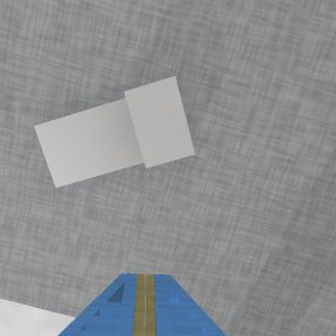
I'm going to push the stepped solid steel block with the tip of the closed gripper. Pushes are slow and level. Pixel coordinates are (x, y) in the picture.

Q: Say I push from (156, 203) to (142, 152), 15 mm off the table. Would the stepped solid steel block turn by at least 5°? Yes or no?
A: No
